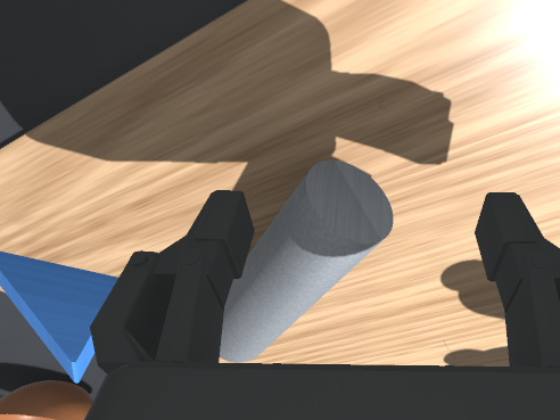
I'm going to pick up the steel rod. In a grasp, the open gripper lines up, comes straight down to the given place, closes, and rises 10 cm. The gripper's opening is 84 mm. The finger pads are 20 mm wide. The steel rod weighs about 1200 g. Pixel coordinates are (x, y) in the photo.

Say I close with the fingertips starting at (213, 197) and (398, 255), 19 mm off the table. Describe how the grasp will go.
It swings in the fingers, since they grip too far from its center of mass.
